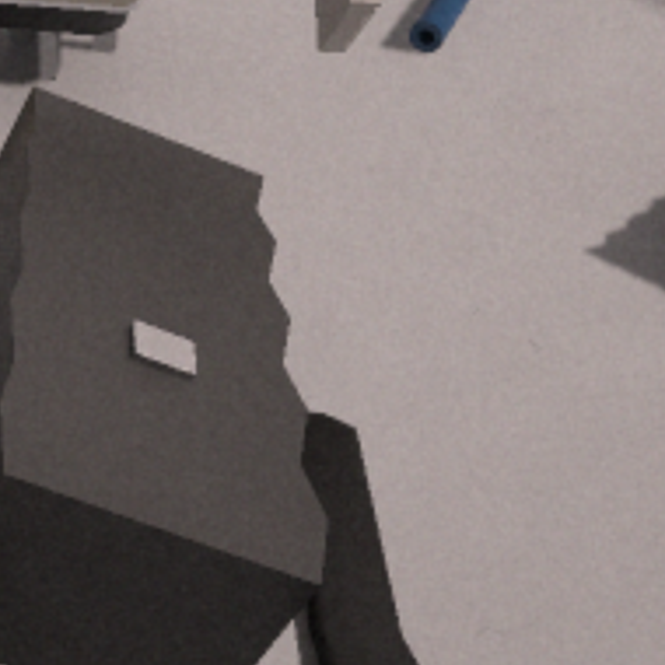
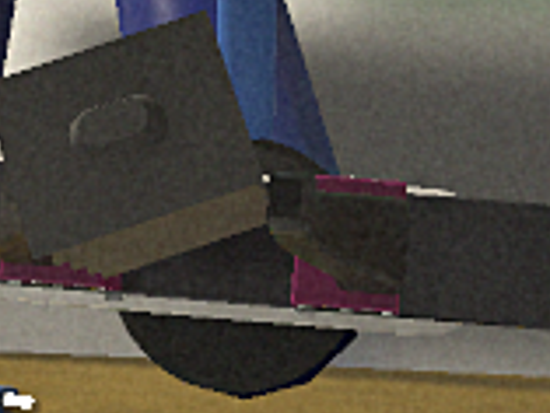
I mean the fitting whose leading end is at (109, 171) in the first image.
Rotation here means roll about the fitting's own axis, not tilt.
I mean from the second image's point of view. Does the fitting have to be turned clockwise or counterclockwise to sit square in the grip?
clockwise

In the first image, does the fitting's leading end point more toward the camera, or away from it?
away

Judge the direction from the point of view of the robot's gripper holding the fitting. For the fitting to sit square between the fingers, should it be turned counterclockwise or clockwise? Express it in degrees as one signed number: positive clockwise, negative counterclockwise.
-24
